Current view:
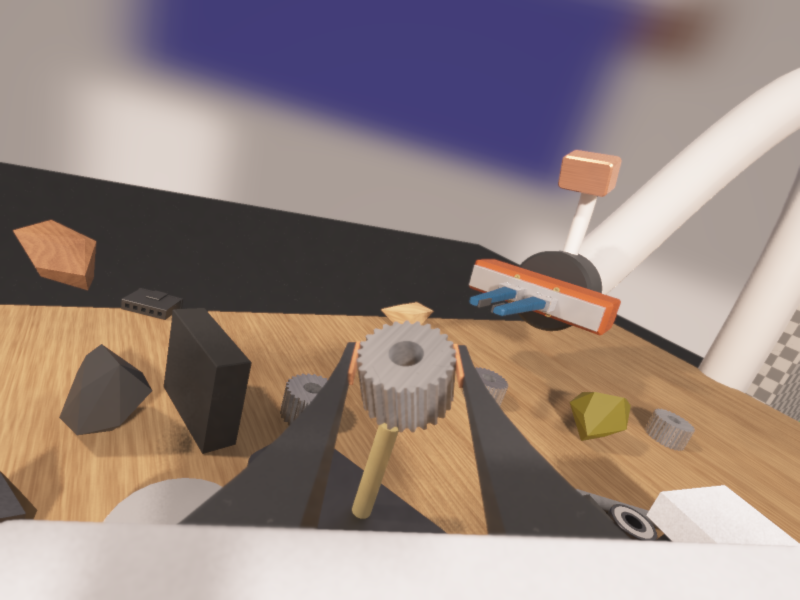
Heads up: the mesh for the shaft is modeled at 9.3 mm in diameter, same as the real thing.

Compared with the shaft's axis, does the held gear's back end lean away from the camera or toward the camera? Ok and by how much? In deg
Toward, 22°
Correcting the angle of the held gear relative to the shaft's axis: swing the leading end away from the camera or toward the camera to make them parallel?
Toward
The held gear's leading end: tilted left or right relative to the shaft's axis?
Right
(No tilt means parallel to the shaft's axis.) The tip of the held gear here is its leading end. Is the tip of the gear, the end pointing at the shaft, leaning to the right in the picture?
Yes
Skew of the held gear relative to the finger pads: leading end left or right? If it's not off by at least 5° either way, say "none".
none
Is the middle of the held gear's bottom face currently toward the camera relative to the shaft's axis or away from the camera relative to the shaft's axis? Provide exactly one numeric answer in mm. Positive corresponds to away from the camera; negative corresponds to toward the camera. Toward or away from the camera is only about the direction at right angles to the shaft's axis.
-28.5
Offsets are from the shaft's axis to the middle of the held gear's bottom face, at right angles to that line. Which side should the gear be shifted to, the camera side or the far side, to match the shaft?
The far side, 28.5 mm.
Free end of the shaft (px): (390, 424)
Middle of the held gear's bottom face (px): (407, 393)
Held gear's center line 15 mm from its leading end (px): (406, 363)
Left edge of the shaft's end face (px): (380, 421)
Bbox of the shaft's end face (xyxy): [380, 417, 400, 431]
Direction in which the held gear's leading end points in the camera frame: [0.03, 0.79, 0.62]
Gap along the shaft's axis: 34.2 mm
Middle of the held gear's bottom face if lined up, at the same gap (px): (412, 358)
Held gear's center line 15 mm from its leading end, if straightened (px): (419, 356)
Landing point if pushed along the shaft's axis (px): (382, 468)
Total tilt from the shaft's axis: 26°
